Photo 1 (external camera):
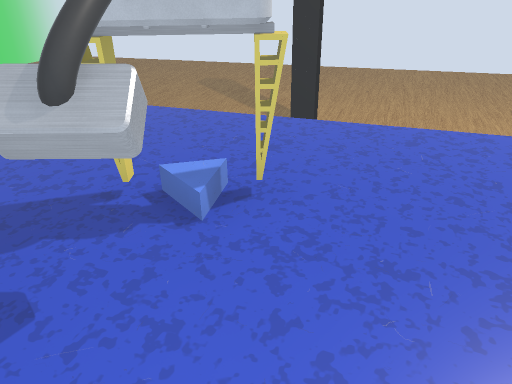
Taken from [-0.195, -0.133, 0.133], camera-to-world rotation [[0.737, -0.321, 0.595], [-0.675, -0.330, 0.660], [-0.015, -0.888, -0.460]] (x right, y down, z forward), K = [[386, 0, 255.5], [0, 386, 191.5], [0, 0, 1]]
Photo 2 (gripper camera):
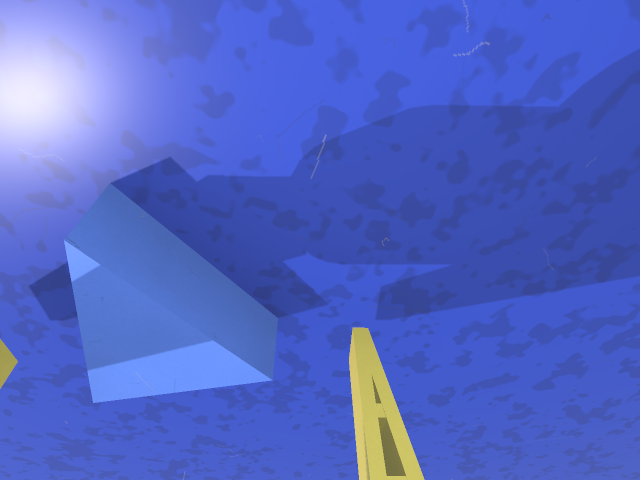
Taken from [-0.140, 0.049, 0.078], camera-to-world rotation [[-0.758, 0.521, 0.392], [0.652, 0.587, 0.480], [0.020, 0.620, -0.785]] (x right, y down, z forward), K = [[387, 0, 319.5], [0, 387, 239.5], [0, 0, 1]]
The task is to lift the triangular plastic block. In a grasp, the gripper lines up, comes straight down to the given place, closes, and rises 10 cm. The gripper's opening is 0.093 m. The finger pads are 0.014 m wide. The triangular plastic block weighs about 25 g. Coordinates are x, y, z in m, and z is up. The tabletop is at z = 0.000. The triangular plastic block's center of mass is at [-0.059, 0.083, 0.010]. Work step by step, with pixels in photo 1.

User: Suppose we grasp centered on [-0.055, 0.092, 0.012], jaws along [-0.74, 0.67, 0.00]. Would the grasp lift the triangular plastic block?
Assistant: Open fingertips: [131, 177] and [256, 175]
Their height above the table: 0.012 m
Way in: clear.
The fingers overlap it by 0.009 m from their tips.
Width at the pads: 0.047 m
Once gripped, the pads press on it about 5° from head-on.
Weight: about 25 g
Center of mass: [196, 183], 0.011 m horizontally from the middle of where it's gripped
The pads can hold that.
Answer: Yes
